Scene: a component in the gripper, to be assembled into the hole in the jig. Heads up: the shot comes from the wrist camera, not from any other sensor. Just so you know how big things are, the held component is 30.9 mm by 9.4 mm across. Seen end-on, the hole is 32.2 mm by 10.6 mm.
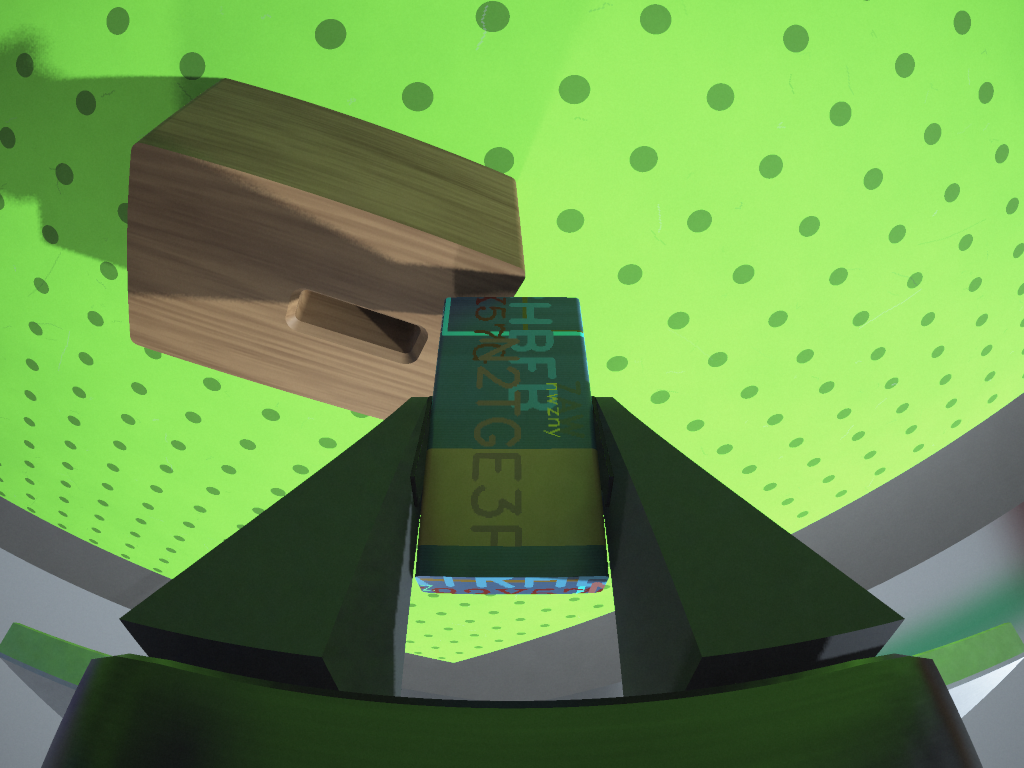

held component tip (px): (512, 311)
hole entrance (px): (355, 327)
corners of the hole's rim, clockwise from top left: (299, 293), (422, 332), (408, 360), (291, 324)
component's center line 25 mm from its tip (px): (512, 397)
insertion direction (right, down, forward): [-0.04, -0.73, 0.69]
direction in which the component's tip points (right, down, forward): [0.00, -0.78, 0.63]
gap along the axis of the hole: 4.2 mm
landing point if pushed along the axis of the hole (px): (511, 300)
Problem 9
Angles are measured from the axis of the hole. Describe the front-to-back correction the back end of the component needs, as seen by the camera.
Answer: Leaning toward the camera
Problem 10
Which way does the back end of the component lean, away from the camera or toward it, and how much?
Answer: Away from the camera, 5 degrees.
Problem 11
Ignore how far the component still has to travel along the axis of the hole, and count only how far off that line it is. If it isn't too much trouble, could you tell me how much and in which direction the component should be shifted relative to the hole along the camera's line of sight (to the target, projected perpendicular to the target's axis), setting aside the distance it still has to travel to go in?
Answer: 13.9 mm away from the camera
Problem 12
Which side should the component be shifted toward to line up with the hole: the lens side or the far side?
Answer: the far side
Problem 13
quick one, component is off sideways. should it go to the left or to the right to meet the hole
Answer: to the left
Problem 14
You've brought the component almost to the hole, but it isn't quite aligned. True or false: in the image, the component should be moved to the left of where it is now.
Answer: True
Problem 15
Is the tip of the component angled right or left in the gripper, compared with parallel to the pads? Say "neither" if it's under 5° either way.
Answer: neither
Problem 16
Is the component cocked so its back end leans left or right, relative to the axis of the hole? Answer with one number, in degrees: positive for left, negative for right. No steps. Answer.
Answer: 1
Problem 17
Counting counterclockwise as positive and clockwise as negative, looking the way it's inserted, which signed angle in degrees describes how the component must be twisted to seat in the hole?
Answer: -26°
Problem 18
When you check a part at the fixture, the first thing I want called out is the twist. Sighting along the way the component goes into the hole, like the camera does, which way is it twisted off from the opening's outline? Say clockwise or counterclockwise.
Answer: counterclockwise
